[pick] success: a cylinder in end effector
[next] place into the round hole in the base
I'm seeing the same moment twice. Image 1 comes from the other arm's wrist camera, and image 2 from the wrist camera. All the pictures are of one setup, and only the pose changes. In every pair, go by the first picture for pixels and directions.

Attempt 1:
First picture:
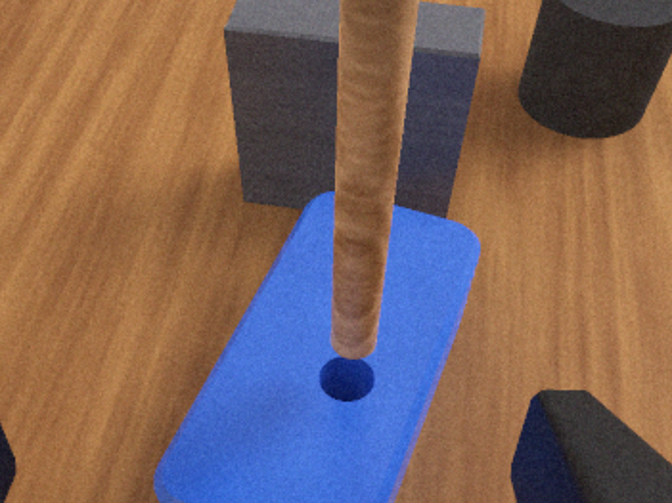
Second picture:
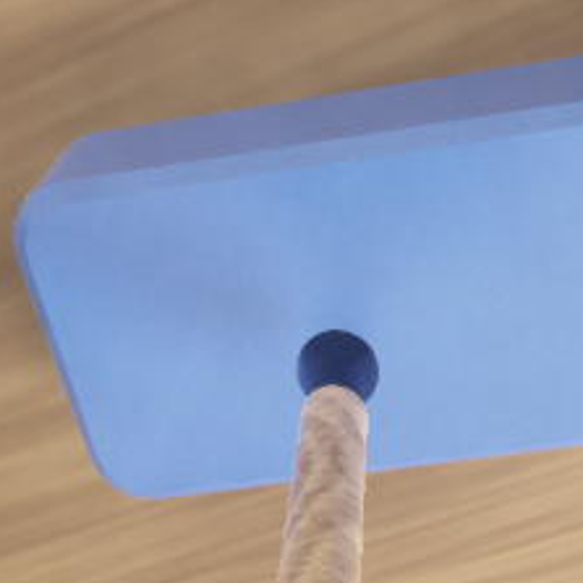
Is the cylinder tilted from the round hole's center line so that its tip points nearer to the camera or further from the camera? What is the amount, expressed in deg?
0°

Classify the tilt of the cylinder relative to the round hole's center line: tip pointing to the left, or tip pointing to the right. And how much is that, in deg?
0°

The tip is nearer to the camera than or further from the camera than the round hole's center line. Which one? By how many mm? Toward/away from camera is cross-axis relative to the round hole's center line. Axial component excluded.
0 mm

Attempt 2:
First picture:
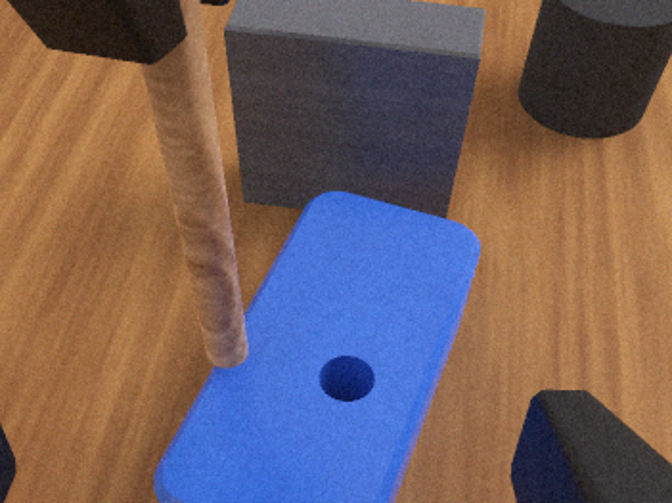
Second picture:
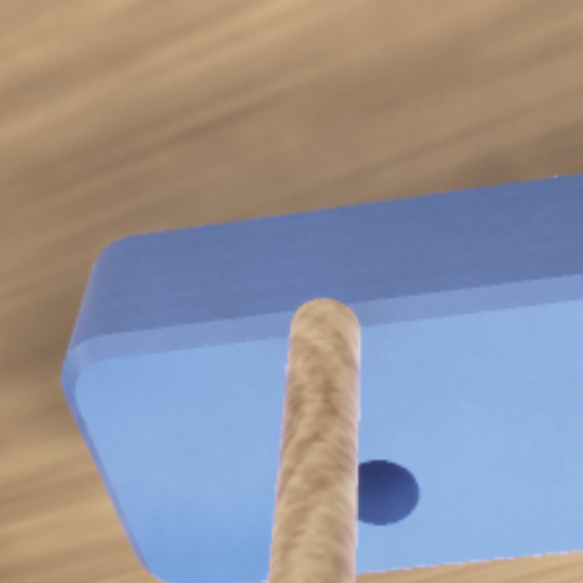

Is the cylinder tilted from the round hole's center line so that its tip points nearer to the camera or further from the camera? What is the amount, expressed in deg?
nearer, 1°

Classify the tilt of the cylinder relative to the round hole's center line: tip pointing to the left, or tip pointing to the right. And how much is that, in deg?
0°

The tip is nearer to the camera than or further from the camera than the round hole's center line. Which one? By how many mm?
further, 7 mm

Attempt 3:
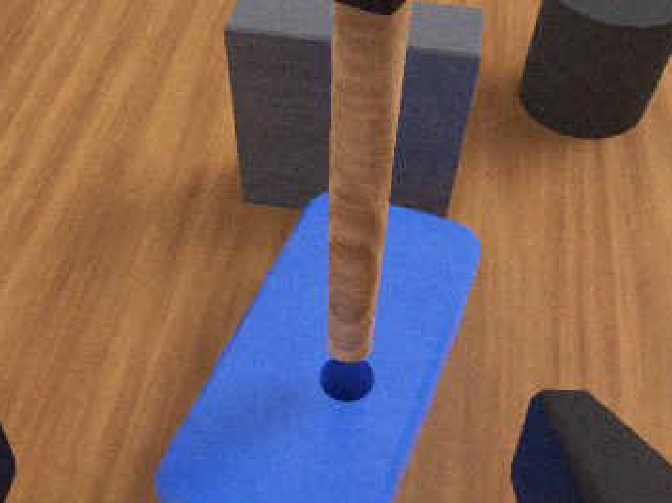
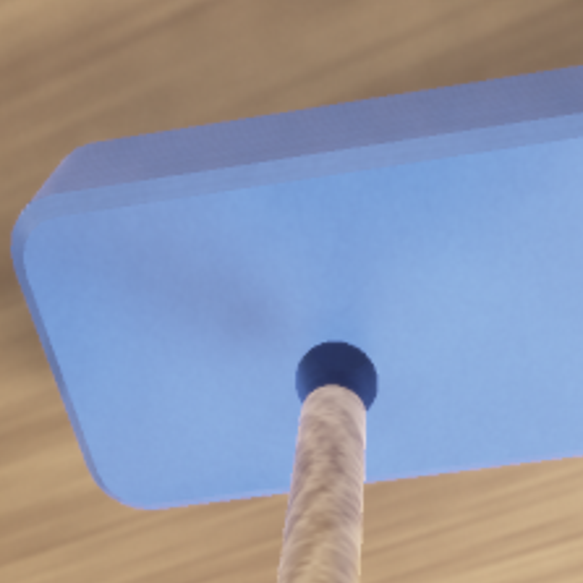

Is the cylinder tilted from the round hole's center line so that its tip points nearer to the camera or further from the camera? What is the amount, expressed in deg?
0°

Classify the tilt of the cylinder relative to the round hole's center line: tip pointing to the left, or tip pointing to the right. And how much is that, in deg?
0°

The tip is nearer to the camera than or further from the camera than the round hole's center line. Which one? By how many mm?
0 mm

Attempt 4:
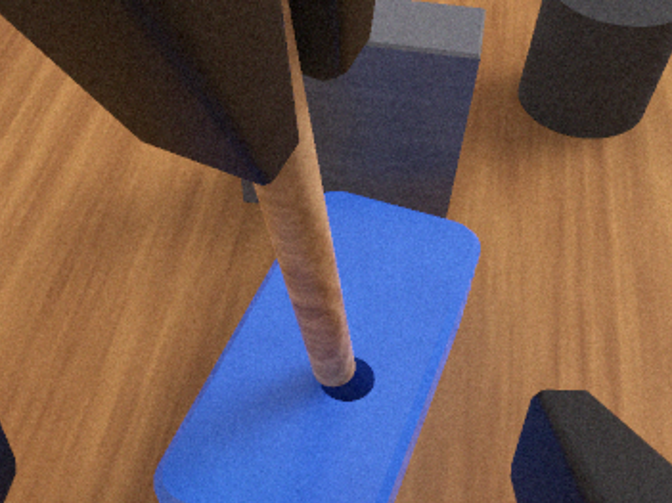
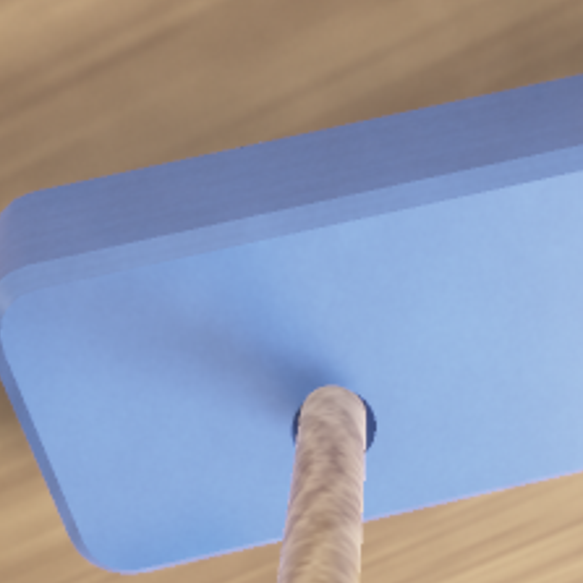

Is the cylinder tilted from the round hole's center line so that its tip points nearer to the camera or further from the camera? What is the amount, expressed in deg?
further, 9°

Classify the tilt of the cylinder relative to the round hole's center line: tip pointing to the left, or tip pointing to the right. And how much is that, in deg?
right, 8°

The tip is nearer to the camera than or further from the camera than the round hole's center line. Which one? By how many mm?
further, 1 mm
